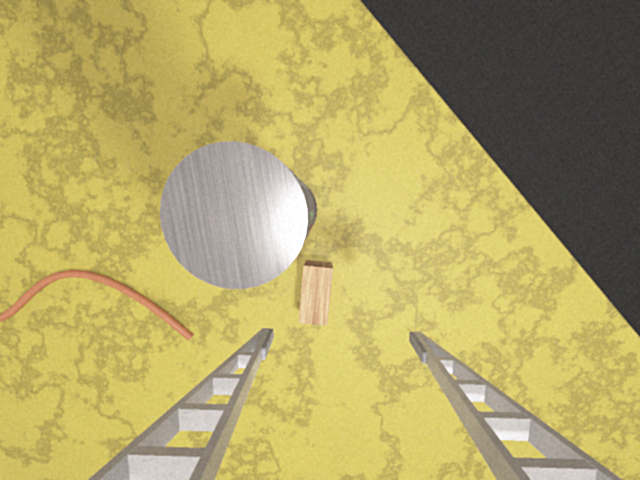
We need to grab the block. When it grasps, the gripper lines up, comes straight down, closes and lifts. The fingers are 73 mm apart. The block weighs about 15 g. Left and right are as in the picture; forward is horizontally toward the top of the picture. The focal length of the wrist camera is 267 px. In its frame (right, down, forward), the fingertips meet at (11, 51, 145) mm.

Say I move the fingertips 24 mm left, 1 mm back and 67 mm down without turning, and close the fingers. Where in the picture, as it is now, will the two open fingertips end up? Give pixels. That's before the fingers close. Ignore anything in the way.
(260, 293) and (352, 295)

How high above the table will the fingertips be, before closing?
26 mm

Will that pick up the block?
No.

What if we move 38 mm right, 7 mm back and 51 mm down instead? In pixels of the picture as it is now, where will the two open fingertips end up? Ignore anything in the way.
(339, 308) and (438, 310)

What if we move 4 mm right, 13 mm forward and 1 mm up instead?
(281, 310) and (419, 313)

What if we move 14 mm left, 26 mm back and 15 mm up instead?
(241, 394) and (387, 398)
